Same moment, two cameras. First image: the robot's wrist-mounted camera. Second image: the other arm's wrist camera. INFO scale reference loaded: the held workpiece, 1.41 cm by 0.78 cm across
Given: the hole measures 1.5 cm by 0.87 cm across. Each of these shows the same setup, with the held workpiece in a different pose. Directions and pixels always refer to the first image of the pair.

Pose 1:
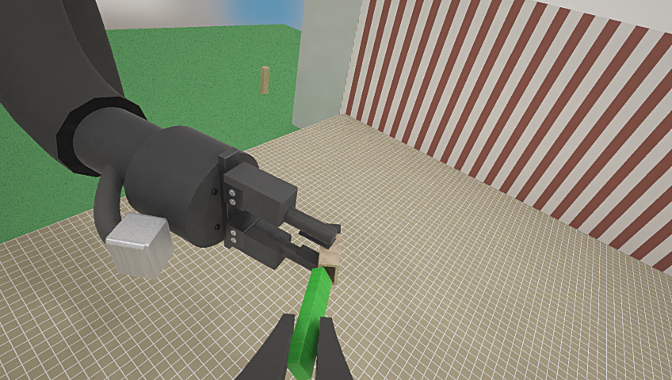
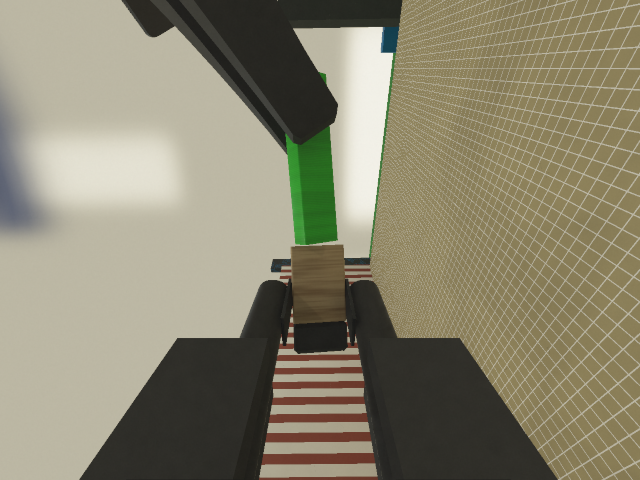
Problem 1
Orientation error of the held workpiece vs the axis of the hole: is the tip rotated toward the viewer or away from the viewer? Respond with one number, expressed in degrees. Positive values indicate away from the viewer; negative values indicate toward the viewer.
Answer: 3
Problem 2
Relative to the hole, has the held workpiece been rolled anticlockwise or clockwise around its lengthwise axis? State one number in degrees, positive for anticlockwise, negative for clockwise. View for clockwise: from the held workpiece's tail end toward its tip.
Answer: 29
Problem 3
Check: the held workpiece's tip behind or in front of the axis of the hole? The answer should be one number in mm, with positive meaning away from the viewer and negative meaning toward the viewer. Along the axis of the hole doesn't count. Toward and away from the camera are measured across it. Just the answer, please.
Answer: 0.0

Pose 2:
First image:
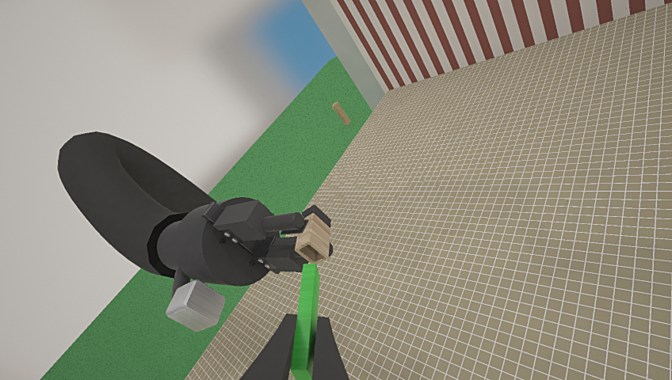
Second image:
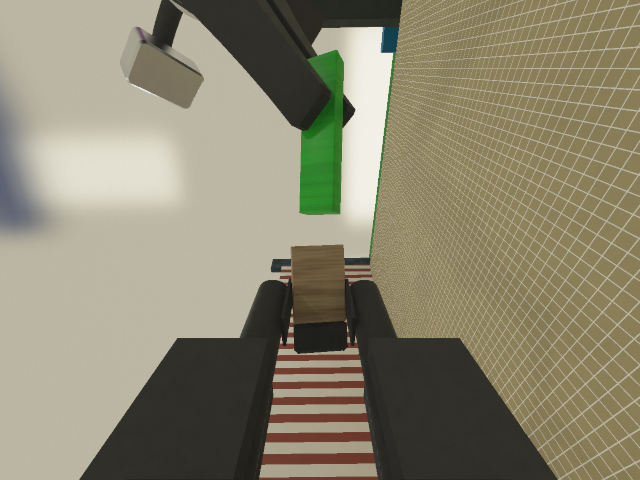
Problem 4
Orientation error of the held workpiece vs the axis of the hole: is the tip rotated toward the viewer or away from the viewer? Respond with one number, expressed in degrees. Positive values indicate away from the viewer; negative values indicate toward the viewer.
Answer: -4
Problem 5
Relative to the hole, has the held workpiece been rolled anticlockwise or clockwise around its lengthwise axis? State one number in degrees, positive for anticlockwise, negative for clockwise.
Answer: -31
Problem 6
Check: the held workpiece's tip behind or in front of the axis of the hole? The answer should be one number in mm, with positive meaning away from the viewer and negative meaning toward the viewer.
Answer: 1.3

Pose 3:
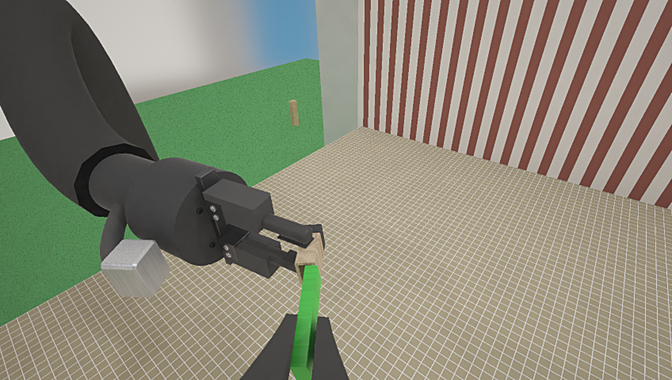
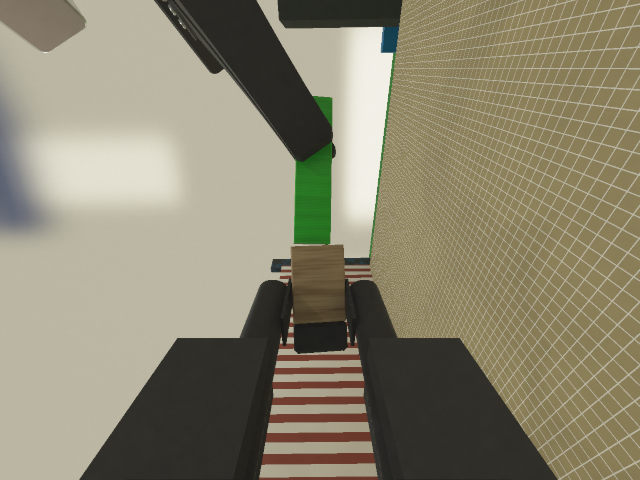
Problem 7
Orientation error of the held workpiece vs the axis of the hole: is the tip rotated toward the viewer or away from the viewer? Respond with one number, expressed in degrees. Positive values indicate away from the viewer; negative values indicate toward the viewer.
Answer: -3
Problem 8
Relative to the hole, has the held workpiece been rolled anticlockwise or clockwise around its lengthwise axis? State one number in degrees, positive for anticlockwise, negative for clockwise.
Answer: 1
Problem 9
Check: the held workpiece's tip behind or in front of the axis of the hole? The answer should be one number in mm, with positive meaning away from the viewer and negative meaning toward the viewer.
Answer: -2.6
